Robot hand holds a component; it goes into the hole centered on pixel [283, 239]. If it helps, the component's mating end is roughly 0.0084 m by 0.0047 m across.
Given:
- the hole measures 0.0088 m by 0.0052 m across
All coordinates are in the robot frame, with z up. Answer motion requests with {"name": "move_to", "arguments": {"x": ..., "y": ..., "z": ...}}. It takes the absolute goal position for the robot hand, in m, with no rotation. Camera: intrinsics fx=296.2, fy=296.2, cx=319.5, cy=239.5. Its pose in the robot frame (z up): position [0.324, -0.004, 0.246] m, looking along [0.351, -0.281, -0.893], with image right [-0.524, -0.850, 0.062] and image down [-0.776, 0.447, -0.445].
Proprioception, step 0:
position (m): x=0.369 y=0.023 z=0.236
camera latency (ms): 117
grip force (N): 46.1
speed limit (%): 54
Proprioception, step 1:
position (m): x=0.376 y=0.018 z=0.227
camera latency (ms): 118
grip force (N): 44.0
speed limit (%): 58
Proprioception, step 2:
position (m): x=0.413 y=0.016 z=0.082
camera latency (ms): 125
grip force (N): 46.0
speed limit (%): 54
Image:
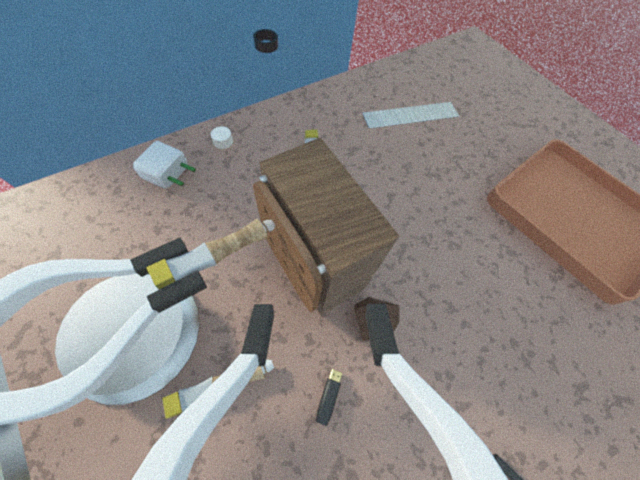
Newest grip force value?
46.0 N
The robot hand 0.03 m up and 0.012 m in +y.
{"name": "move_to", "arguments": {"x": 0.413, "y": 0.028, "z": 0.112}}
